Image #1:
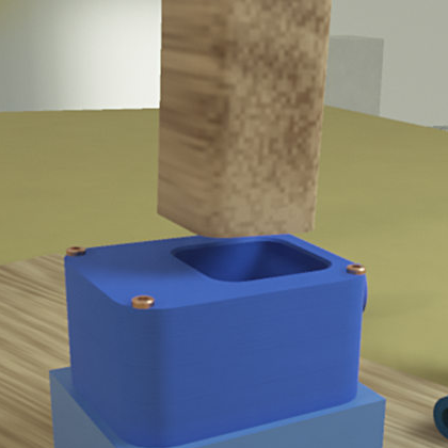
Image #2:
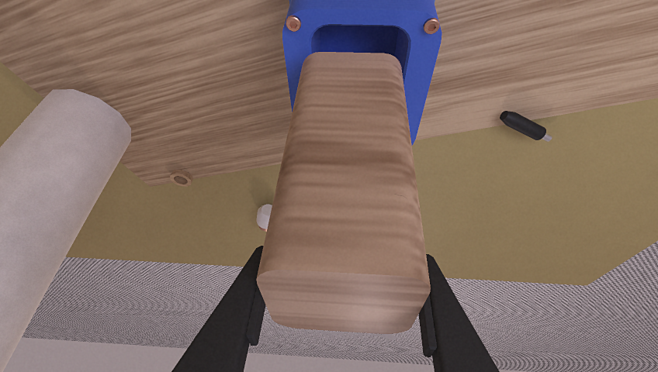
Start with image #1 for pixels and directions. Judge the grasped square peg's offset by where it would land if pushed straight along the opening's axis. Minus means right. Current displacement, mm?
5.1 mm
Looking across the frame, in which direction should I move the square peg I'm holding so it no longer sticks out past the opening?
To the right.
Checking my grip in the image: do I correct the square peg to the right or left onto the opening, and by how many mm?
Right, 5.1 mm
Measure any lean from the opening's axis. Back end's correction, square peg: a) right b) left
b
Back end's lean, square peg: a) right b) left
a
